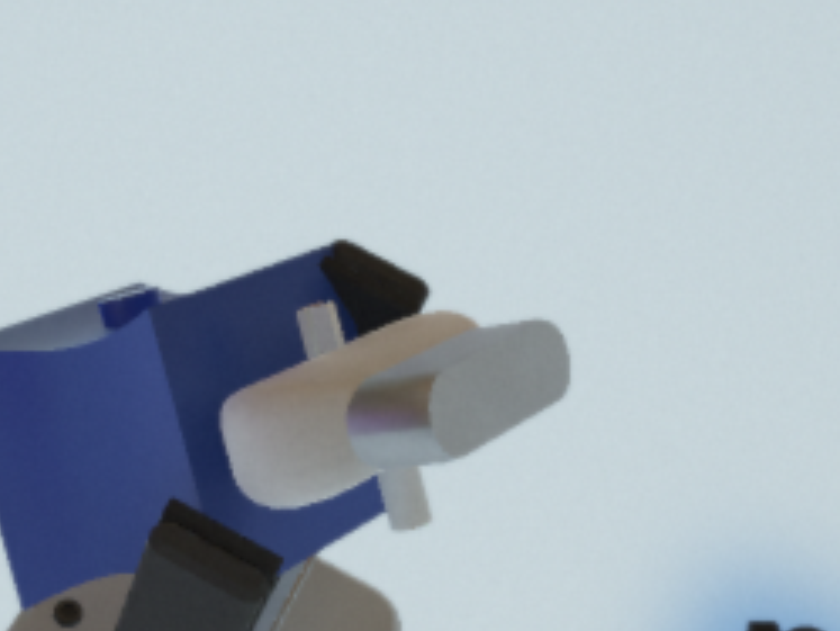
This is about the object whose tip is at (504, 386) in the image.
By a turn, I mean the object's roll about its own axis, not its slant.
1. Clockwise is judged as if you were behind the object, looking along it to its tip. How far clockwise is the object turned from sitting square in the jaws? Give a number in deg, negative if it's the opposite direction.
-28
